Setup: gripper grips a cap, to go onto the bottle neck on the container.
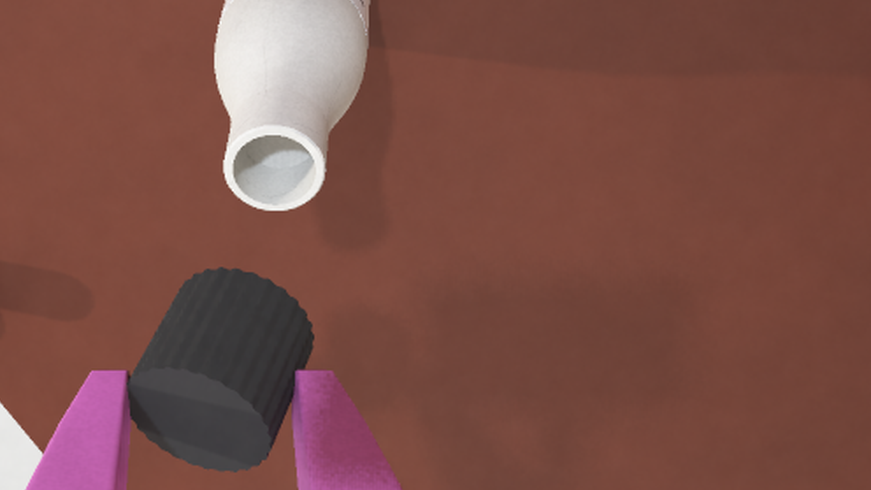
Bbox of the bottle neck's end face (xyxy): [225, 128, 322, 210]
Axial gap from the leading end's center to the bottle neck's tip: 4.31 cm
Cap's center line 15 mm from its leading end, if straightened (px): (234, 386)
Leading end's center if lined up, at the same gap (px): (253, 317)
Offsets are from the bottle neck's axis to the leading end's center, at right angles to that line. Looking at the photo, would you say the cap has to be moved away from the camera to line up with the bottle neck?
No
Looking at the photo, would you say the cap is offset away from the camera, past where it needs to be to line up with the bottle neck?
Yes
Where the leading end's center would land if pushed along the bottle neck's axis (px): (265, 178)
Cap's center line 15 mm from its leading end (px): (215, 383)
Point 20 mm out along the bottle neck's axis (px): (265, 233)
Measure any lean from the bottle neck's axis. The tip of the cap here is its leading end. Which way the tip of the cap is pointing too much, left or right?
It points too much to the right.
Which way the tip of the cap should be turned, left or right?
It should be turned to the left.
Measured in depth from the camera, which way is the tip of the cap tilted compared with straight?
Toward the camera
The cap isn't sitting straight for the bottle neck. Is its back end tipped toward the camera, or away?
Away
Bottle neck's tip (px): (273, 171)
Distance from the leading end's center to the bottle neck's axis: 0.25 cm
